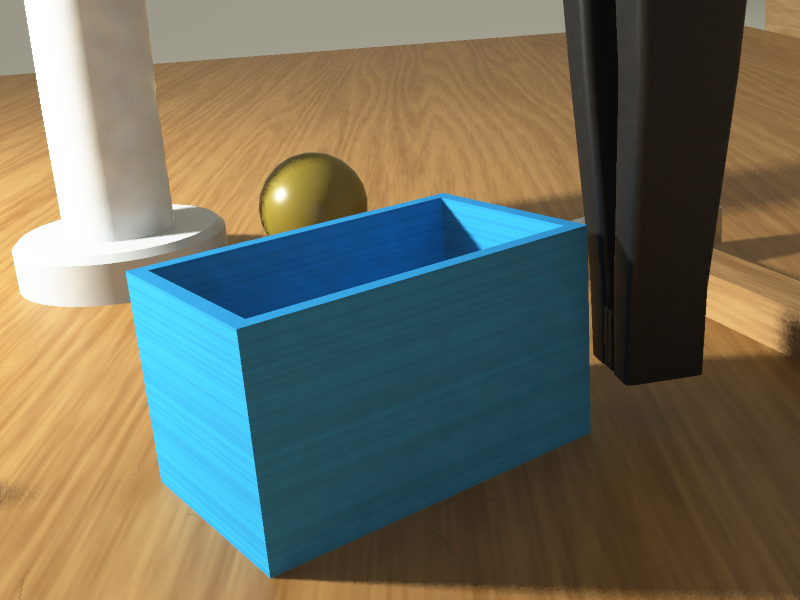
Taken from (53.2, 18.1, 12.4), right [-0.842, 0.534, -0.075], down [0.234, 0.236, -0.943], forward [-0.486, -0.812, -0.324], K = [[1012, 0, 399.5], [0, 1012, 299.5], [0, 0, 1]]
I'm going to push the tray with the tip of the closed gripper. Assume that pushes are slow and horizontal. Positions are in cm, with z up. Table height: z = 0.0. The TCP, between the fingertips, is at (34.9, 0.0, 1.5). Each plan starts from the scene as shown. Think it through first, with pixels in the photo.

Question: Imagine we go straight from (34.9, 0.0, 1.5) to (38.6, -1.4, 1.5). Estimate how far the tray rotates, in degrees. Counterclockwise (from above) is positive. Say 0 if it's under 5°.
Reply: Center of mass: (371, 372)
Path: (645, 363) to (505, 384)
The line of the push goes through the center of mass.
That leaves almost no lever to turn it.
Answer: 0

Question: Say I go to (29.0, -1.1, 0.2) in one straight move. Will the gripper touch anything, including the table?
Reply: Path of the gripper's tip: (645, 363) to (759, 339)
Height above the table: 1.5 cm to 0.2 cm
After 5.2 cm, a finger hits the hammer at (755, 292).
Answer: Yes.

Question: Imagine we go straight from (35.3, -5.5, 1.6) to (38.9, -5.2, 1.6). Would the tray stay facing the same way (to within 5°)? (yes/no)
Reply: Center of mass: (371, 372)
Path: (507, 313) to (415, 344)
Looking along the push, its line passes 2.4 cm right of the center of mass.
Pushing on the right turns it counterclockwise.
Answer: no

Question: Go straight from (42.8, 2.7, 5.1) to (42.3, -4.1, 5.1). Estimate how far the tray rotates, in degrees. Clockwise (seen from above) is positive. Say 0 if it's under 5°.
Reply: Center of mass: (371, 372)
Path: (457, 340) to (316, 264)
Looking along the push, its line passes 0.6 cm left of the center of mass.
Pushing on the left turns it clockwise.
Answer: 32

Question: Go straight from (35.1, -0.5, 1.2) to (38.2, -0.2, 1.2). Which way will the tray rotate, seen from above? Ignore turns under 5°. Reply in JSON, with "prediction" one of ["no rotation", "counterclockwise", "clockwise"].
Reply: Center of mass: (371, 372)
Path: (627, 369) to (546, 405)
Looking along the push, its line passes 2.8 cm left of the center of mass.
Pushing on the left turns it clockwise.
Answer: {"prediction": "clockwise"}
